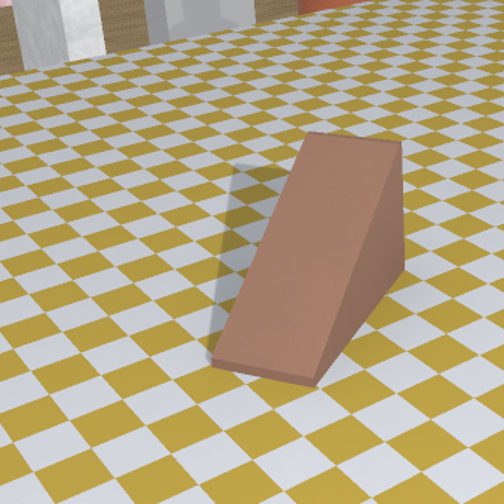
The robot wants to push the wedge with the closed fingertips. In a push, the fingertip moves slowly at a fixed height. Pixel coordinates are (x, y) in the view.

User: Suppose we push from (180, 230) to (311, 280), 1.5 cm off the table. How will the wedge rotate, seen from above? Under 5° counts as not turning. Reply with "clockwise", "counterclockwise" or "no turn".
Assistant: counterclockwise
